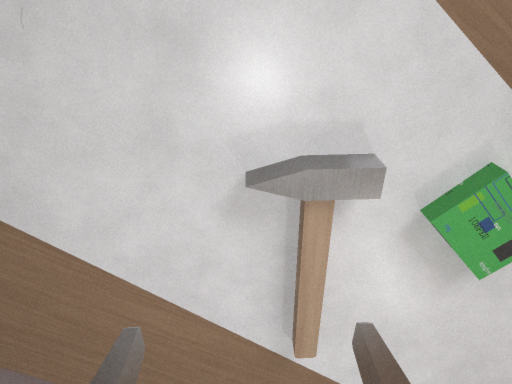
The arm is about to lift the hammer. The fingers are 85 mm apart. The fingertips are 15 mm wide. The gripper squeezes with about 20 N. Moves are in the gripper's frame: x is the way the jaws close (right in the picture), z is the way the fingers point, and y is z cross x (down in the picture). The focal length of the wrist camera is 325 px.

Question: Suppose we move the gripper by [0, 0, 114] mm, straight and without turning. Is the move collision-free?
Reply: No.

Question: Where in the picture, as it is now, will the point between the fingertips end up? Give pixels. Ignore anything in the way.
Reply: [247, 193]

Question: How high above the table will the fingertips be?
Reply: 7 mm

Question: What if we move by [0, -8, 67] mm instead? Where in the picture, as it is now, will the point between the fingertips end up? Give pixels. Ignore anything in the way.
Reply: [248, 222]

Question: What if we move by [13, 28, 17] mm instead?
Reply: [276, 342]

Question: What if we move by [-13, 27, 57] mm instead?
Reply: [227, 280]

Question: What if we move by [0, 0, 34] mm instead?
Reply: [248, 275]

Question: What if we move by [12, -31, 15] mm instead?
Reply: [279, 249]

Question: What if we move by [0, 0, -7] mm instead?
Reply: [248, 350]
